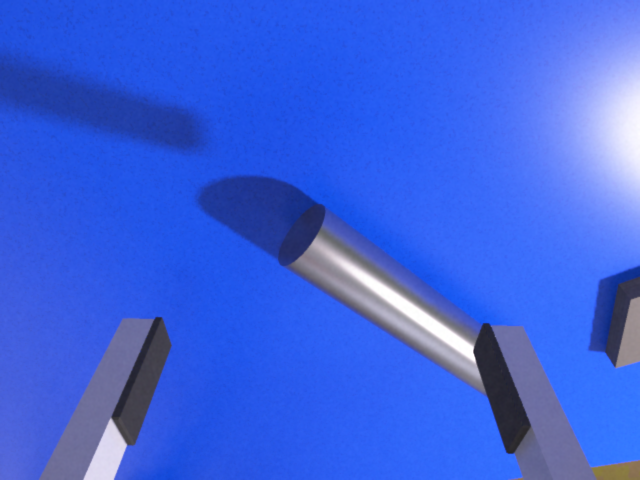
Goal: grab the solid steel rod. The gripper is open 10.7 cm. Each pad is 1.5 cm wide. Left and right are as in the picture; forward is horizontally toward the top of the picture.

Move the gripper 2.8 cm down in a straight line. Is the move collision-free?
Yes.
